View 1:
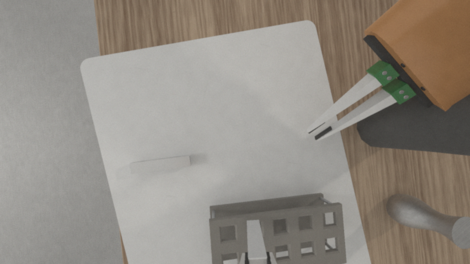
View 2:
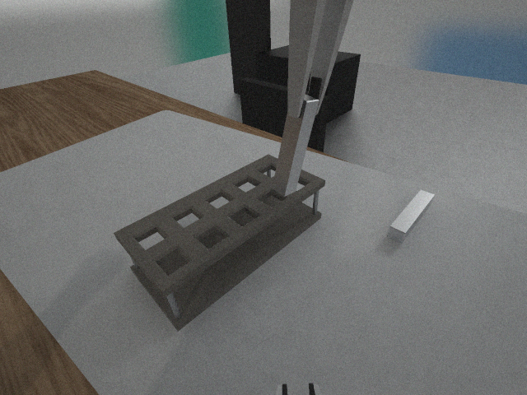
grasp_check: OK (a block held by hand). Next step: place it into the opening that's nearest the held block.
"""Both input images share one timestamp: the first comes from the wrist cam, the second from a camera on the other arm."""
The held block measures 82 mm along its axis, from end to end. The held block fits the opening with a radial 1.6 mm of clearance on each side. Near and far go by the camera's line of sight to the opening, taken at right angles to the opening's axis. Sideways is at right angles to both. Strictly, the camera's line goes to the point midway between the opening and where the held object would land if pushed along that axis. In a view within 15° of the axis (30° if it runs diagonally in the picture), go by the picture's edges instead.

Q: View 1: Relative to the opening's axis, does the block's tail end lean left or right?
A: left

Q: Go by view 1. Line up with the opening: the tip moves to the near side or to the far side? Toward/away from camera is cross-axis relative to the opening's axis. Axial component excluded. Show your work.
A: View 1: tip at [253, 226], opening at [255, 230]
View 2: tip at [283, 190], opening at [271, 197]
Let g be the gap along the axis, d the offset away from view 1's camera, and s the offset to the right in view 1
s ≈ -0.3 mm
In view 1 it looks -4.9 mm out along the axis: 0.49 g + 0.87 d = -4.9
In view 2 it looks 6.0 mm out along the axis: 0.8 g + 0.26 d - 0.55 s = 6.0
Solving: g = 11.2 mm, d = -11.9 mm
Final answer: far side

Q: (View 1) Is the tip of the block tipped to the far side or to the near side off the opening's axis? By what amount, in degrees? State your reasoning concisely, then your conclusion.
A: Tip at [253, 226]
50 mm back along its center line: [255, 247]
If it were straight, that would be at [264, 251]
The difference has a component of 7.6 px to the near side
At about 1.03 px/mm, that's 7.6 / 1.03 = 7.4 mm
Its tail end leans asin(7.4 / 50) = 9° that way, so its tip points to the far side
Final answer: far side, 9 degrees

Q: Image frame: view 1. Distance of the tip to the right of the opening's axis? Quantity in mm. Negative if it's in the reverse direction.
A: -0.3

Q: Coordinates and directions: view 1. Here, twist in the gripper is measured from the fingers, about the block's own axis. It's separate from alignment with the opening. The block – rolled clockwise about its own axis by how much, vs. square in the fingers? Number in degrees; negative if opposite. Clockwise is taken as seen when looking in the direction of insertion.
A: -1

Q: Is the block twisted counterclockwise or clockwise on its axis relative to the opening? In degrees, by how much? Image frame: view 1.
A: 0 degrees
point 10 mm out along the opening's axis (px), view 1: [257, 234]
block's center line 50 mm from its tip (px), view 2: [295, 138]
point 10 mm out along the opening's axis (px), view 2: [271, 188]
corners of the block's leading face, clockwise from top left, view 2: [273, 189], [283, 184], [294, 191], [284, 196]
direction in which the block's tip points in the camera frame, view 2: [-0.15, 0.81, 0.56]
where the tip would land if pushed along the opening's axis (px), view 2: [283, 200]
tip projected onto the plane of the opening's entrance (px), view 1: [251, 222]
